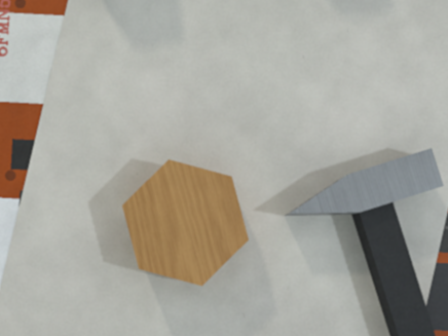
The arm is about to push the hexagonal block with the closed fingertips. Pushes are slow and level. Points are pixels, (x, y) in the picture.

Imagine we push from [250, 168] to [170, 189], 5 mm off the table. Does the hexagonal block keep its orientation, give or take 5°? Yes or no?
No
